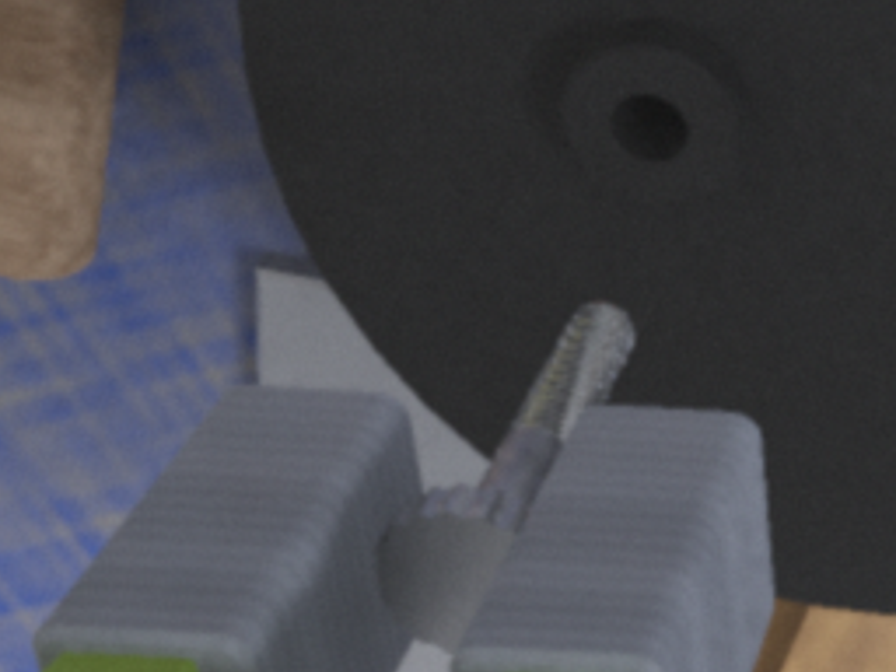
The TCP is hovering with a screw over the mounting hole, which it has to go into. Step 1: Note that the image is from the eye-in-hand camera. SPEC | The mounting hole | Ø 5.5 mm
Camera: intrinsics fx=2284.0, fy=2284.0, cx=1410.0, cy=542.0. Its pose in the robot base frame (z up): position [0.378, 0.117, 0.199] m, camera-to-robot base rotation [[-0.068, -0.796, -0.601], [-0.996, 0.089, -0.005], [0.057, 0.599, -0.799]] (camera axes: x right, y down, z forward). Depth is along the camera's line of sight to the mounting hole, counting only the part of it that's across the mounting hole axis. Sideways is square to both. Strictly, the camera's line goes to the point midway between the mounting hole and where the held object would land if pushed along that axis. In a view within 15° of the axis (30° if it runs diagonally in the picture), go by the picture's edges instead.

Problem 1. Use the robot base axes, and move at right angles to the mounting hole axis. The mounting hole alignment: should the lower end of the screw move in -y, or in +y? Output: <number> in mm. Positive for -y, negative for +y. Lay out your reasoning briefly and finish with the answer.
Move right ≈ -2.6 mm, along [-0.57, -0.82, 0.00]
Move away from the camera ≈ 1.9 mm, along [-0.82, 0.57, 0.00]
y: -2.6 × -0.82 + 1.9 × 0.57 = 3.2 mm
Answer: -3.2
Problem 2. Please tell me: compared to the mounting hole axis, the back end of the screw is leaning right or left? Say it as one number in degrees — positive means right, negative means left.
-3
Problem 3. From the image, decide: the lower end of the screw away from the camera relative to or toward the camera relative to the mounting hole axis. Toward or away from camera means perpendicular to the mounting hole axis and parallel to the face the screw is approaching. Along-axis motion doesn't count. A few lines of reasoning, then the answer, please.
Tip at (603, 328), mounting hole at (649, 128)
Gap along the axis ≈ 28.9 mm
Pushed straight in, it lands at (692, 122)
Its miss has a component of 22.9 px toward the camera
Scale that way ≈ 11.83 px/mm
Offset = 22.9 / 11.83 = 1.9 mm
Answer: toward
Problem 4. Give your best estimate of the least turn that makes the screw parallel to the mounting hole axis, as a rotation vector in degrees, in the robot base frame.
[1, -3, 0]
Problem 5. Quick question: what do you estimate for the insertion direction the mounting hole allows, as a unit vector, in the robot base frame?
[0.00, 0.00, -1.00]
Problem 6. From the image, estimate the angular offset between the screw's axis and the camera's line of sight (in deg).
33°
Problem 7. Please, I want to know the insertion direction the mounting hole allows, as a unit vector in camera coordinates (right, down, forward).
[-0.06, -0.60, 0.80]
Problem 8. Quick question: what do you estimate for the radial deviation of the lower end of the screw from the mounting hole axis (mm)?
3.2 mm
